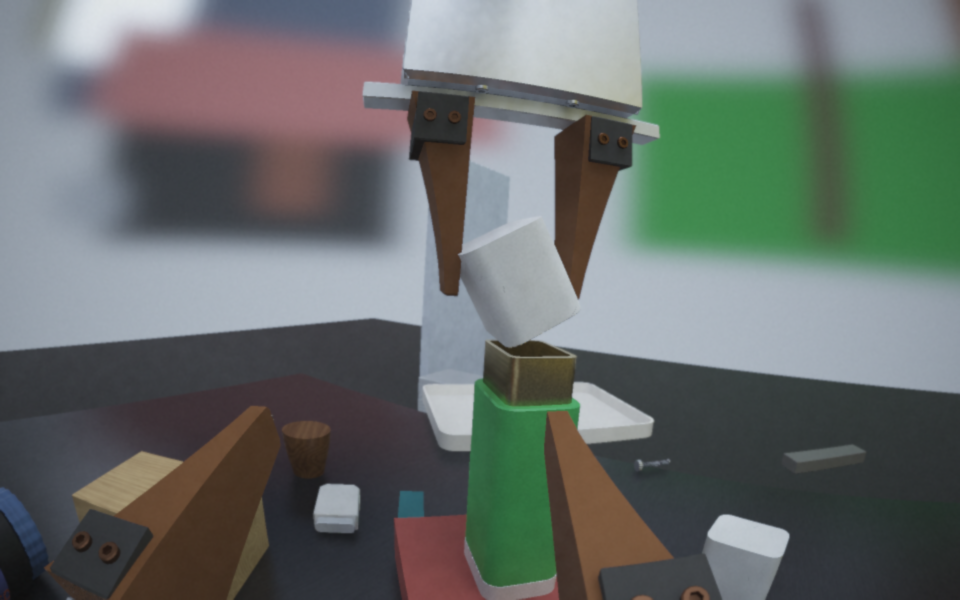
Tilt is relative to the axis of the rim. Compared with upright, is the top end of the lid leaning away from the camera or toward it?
toward

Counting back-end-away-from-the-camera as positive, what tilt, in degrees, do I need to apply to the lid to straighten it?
12 degrees

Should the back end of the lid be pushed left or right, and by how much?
Right, 27°

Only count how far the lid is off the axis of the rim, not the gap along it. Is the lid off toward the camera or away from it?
away

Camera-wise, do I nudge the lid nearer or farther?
nearer

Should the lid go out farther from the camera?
No
